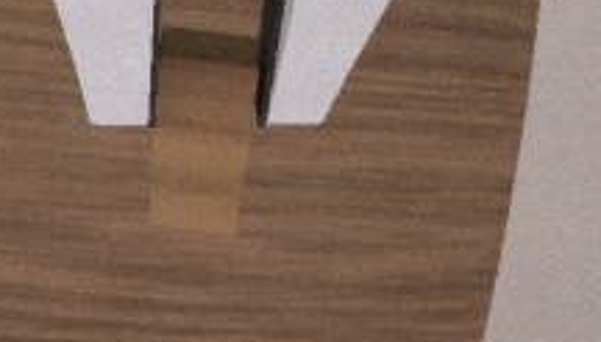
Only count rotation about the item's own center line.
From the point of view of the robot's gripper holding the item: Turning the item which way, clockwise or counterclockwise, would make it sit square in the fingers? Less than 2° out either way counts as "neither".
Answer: counterclockwise

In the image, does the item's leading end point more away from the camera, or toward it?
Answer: away

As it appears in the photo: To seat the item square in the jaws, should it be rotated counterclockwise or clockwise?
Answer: counterclockwise
